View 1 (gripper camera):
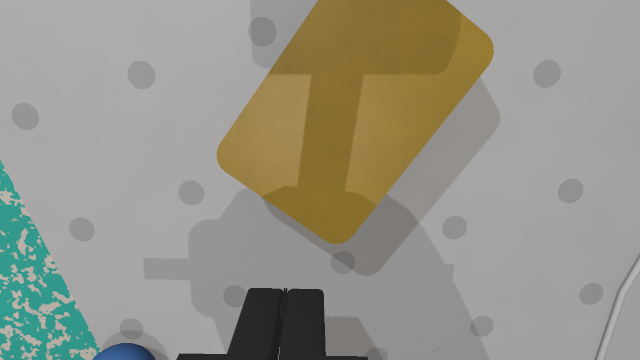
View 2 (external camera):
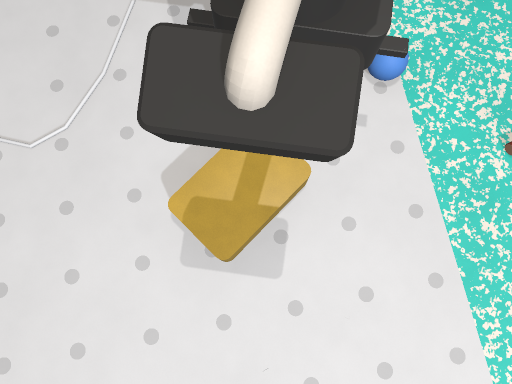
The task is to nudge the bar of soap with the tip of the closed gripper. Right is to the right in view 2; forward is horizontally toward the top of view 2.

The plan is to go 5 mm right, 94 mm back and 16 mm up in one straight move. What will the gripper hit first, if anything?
Nothing
